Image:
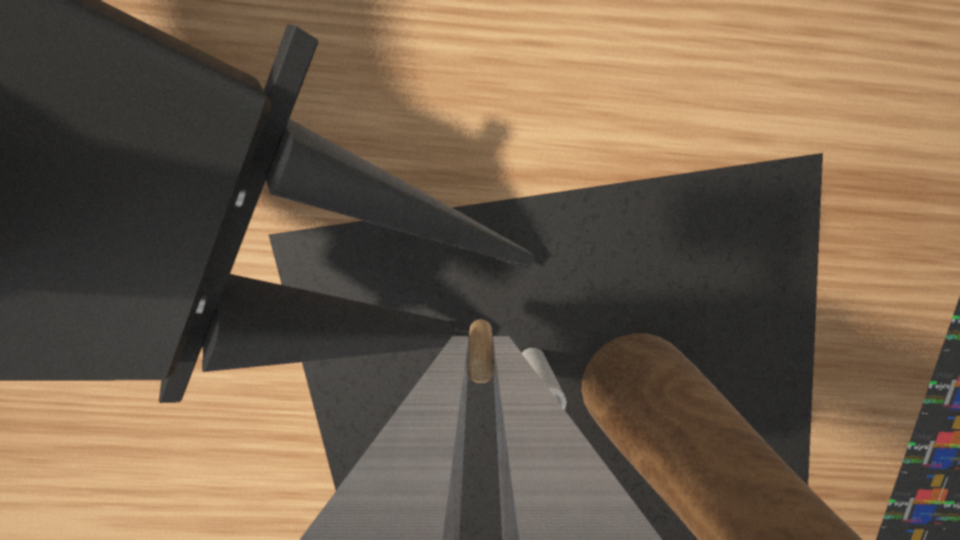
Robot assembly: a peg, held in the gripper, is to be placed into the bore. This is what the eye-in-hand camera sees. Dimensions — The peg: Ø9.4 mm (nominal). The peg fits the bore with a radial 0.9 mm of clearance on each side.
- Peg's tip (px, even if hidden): (480, 328)
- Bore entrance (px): (550, 403)
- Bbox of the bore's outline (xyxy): [538, 392, 561, 414]
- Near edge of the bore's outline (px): (547, 393)
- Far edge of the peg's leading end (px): (482, 335)

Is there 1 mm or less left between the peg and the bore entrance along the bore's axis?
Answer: Yes
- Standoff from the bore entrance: 0.3 mm
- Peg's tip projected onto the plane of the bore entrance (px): (480, 328)

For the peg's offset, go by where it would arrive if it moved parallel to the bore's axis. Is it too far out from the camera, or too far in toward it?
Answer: Too far in toward the camera, 45.4 mm.

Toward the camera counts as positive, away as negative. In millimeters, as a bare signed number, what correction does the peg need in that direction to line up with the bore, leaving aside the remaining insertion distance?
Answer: -45.4

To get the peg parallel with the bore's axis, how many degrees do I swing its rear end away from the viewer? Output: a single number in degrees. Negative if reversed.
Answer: -1

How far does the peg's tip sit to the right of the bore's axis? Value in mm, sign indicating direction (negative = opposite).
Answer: -19.9

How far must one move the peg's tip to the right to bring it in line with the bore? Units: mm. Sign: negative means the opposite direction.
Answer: 19.9

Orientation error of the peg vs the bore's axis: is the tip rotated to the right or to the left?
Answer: Right

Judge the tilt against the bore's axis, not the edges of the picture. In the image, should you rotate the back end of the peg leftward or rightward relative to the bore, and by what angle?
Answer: Rightward, 3°
